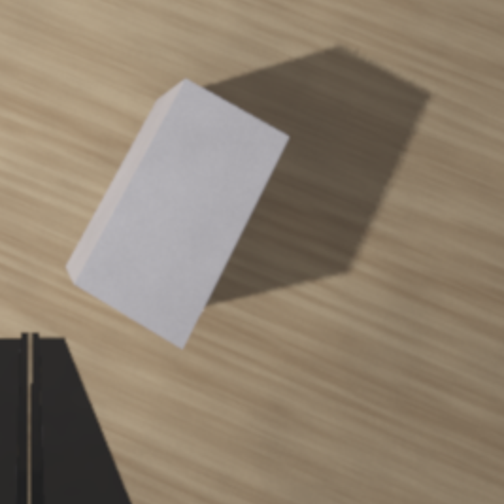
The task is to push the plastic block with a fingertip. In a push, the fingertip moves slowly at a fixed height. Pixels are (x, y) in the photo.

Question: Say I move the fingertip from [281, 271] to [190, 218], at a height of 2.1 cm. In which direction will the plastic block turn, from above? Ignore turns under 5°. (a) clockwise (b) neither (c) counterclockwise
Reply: b
